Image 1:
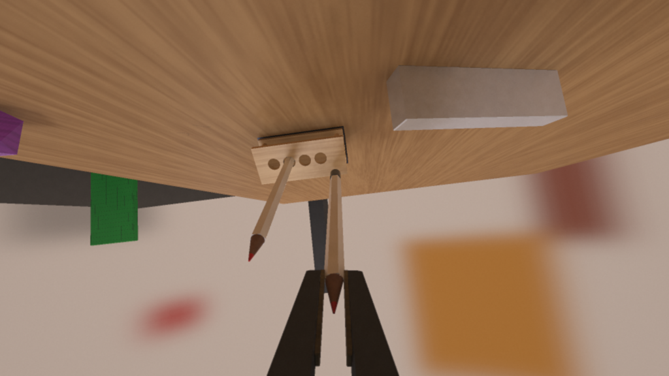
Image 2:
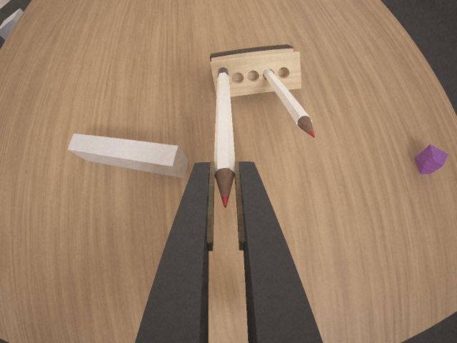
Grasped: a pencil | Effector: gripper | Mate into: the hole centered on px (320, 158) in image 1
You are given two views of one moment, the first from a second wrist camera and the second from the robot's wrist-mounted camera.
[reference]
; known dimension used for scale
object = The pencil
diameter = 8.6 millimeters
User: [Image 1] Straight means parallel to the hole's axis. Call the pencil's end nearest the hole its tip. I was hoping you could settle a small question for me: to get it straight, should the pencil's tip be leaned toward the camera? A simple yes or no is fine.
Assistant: Yes
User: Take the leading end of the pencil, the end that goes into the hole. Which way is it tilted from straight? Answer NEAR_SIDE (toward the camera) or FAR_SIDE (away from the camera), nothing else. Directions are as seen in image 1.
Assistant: FAR_SIDE
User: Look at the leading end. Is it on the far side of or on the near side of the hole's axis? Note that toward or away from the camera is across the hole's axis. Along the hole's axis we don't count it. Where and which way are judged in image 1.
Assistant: far side
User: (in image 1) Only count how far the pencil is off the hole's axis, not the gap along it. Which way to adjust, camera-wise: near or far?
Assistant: Near.
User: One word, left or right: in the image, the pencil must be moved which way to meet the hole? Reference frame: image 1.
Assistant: left
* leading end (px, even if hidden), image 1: [335, 173]
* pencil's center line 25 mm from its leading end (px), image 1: [335, 185]
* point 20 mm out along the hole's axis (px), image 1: [319, 167]
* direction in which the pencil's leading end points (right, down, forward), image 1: [0.01, -0.39, 0.92]
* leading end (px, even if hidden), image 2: [223, 71]
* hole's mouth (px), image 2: [237, 78]
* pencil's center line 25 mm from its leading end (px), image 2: [223, 82]
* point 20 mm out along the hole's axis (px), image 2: [239, 84]
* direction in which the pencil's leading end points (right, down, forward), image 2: [-0.02, -0.67, 0.75]
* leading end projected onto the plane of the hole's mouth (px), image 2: [222, 68]
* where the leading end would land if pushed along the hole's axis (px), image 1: [335, 167]
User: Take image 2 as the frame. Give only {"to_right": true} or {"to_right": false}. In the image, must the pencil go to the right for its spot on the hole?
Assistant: {"to_right": true}
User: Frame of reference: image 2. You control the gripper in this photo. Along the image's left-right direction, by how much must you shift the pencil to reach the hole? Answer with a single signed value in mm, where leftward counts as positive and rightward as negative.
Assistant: -12.9 mm
